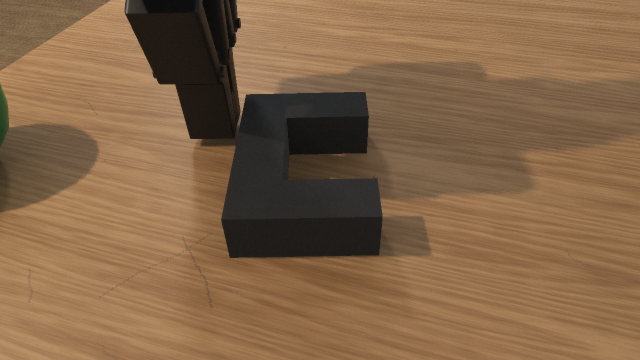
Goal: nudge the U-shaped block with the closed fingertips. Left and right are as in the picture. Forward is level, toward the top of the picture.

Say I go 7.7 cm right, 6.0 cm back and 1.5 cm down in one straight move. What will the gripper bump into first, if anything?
The U-shaped block
